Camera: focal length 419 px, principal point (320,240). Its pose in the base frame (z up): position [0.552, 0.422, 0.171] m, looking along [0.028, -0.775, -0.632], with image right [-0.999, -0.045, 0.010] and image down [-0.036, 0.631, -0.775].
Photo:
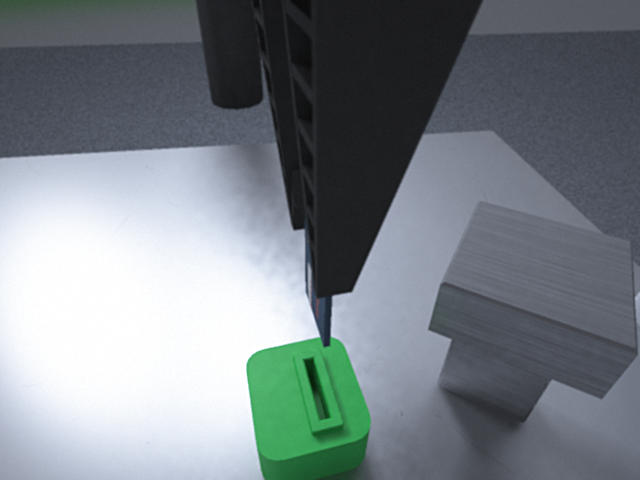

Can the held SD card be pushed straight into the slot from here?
Yes. It's lined up and straight, so push it straight in.
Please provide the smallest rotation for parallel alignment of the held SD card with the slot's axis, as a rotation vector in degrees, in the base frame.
[0, 0, 0]
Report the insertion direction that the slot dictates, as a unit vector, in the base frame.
[0.00, 0.00, -1.00]
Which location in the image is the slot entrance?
(316,386)
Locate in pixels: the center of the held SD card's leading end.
(317,317)
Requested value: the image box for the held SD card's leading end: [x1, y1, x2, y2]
[305, 290, 330, 348]
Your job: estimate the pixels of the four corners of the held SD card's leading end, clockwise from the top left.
(305,291), (311,290), (330,346), (323,348)
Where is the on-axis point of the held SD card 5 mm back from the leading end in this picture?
(317,306)
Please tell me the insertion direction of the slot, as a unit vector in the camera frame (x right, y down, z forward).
[-0.01, 0.77, 0.63]
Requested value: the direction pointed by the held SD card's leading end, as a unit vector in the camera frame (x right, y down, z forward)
[-0.01, 0.78, 0.63]
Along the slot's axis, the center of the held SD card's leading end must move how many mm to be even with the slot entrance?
40.3 mm
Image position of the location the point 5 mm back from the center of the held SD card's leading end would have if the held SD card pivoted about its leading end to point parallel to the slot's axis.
(317,306)
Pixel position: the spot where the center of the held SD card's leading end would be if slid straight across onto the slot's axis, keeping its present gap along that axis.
(317,317)
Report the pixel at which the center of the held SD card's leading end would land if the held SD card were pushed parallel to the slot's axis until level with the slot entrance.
(316,386)
